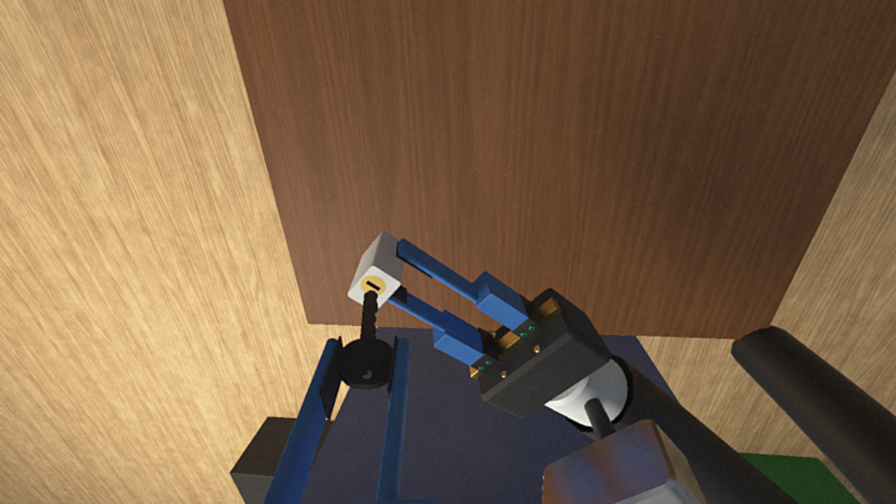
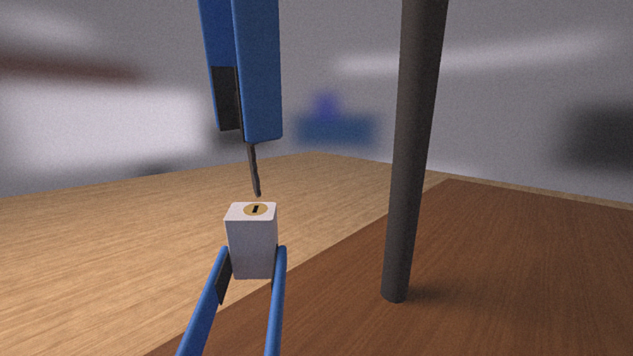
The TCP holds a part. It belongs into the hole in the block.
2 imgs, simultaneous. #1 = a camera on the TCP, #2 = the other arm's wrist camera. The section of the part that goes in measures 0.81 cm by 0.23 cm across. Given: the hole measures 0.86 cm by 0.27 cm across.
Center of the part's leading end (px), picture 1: (371,291)
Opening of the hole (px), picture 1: (373,285)
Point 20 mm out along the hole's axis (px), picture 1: (366,308)
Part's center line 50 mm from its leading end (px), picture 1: (366,373)
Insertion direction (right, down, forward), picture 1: [-0.03, -0.51, 0.86]
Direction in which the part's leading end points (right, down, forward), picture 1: [-0.14, -0.60, 0.79]
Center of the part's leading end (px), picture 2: (258,196)
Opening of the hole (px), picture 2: (255,209)
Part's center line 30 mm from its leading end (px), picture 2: (250,147)
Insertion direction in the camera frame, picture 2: [-0.03, 0.90, 0.44]
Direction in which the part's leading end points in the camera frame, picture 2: [-0.02, 0.82, 0.57]
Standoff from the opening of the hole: 8.2 mm
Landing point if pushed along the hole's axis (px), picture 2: (259,208)
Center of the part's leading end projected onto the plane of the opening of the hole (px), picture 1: (374,282)
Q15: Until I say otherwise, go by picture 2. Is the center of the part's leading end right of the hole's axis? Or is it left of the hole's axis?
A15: Right
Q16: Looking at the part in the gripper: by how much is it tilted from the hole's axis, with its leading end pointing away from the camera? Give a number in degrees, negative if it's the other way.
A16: 8.4
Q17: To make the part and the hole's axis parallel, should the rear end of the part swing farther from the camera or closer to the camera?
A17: Farther
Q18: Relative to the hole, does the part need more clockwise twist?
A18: Yes.
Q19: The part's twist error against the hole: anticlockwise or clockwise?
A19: The twist error is anticlockwise.
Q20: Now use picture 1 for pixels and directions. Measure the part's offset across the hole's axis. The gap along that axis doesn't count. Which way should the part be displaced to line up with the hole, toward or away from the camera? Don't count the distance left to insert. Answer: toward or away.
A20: away
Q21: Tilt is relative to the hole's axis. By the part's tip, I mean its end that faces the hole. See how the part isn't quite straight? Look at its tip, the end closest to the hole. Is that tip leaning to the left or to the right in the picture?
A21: Left
